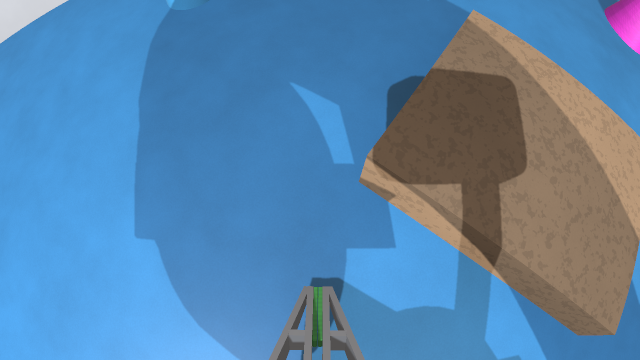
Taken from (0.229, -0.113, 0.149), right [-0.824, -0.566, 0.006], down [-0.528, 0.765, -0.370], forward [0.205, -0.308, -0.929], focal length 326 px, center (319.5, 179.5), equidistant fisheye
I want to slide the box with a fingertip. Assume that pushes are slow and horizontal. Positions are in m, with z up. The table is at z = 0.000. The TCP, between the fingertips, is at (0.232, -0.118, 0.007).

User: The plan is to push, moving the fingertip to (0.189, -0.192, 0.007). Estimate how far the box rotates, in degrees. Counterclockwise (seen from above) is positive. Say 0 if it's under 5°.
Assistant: 0
